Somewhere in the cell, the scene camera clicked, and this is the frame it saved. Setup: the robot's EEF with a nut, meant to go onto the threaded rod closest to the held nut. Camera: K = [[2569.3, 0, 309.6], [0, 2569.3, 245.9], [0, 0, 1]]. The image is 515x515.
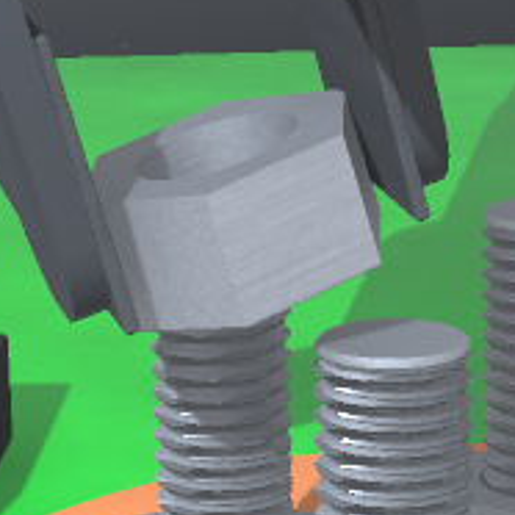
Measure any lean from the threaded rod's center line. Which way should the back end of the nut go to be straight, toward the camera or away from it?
Away from the camera, by 6°.
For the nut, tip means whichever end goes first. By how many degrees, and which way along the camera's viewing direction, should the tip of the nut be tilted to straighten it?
6° toward the camera
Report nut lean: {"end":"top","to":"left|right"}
{"end":"top","to":"left"}
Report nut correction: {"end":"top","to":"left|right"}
{"end":"top","to":"right"}
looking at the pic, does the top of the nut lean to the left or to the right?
left
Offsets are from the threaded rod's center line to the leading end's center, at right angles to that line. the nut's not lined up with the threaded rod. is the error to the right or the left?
to the left
